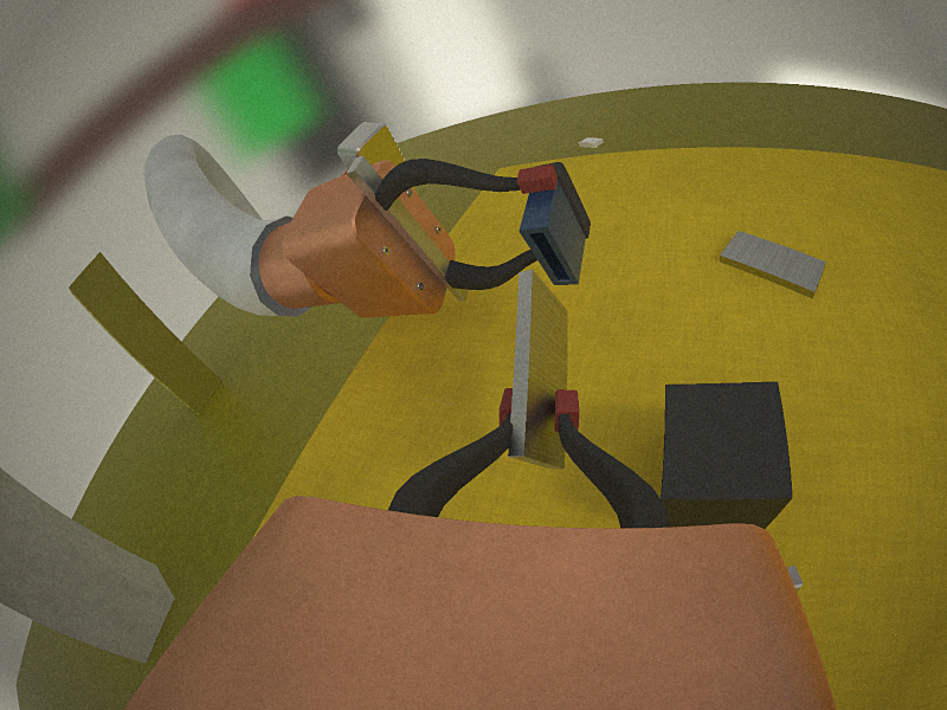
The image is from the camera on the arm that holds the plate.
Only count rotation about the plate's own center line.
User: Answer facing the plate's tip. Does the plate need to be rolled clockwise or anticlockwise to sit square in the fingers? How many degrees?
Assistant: Anticlockwise, 24 degrees

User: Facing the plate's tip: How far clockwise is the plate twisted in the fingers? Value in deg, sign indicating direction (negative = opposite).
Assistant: +24

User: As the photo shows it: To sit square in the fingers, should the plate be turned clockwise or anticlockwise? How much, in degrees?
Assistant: Clockwise, 24 degrees

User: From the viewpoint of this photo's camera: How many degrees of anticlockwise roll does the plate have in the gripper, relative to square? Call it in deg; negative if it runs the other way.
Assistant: +24
